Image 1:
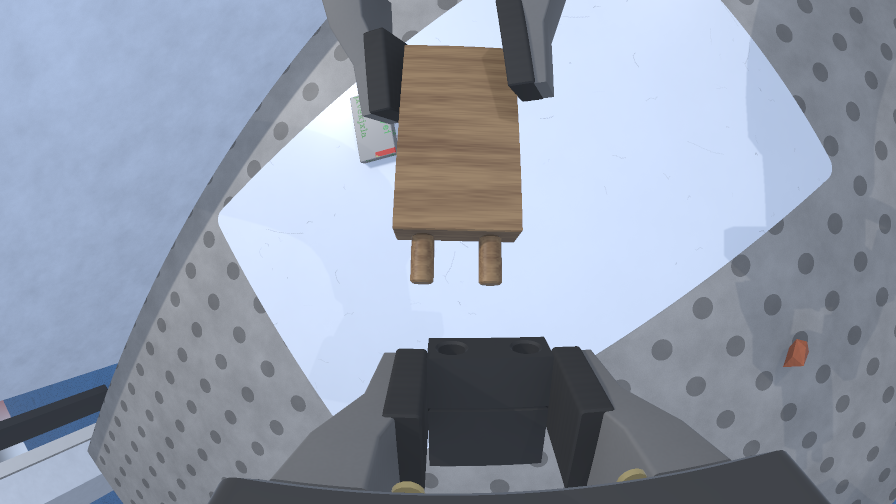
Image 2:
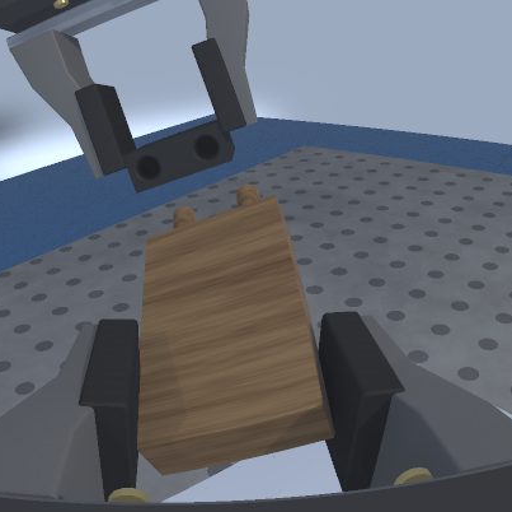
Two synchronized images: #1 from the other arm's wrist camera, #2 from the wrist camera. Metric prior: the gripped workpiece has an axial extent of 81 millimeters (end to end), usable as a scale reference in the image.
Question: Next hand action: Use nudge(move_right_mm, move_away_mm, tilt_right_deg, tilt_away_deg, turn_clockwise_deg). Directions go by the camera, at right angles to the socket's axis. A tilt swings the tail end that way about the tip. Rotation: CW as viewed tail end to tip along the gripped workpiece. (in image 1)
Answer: nudge(9.7, -15.3, 0, -25, 1)
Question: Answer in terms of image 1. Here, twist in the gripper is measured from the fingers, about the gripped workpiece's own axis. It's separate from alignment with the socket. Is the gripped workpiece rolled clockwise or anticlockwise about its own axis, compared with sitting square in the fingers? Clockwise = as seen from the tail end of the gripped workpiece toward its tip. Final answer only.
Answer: anticlockwise
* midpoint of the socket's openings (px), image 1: [489, 347]
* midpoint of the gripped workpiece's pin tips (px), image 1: [456, 283]
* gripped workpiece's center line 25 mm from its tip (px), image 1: [457, 203]
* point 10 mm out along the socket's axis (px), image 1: [490, 313]
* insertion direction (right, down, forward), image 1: [0.00, 0.98, 0.22]
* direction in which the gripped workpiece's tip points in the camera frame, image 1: [-0.02, 0.98, -0.21]
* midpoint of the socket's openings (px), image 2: [176, 158]
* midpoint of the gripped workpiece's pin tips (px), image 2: [215, 204]
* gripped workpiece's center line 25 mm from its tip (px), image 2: [220, 259]
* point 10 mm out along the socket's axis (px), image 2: [172, 162]
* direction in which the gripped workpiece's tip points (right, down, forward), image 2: [0.03, -0.57, 0.82]
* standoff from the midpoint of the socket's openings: 0.0133 m
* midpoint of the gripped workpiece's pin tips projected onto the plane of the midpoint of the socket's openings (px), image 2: [218, 195]
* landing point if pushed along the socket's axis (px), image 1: [455, 325]
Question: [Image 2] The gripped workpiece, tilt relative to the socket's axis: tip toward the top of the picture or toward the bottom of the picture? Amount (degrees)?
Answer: up, 24°
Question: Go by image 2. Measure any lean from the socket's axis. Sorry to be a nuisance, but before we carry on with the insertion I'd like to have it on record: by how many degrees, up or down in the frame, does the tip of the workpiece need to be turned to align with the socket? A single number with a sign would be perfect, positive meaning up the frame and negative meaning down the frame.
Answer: -24°
